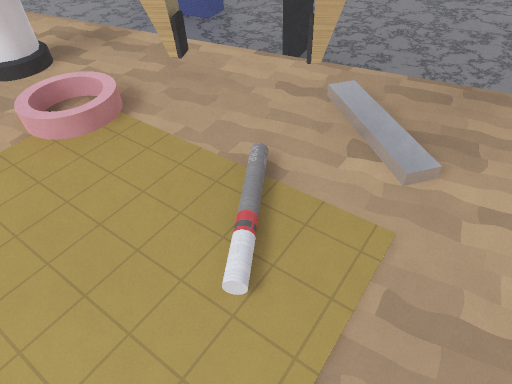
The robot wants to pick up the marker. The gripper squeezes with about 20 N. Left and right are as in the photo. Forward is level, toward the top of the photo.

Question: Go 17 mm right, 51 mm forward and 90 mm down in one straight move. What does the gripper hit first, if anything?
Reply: Nothing
